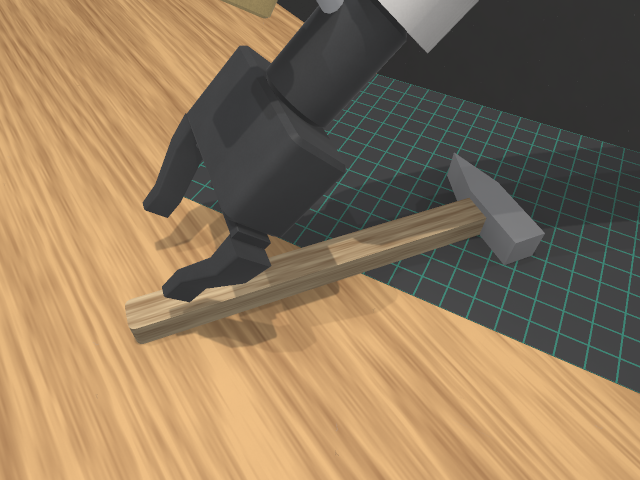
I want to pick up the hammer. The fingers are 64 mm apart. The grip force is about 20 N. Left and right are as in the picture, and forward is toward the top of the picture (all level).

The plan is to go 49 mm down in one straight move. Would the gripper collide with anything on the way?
Yes.
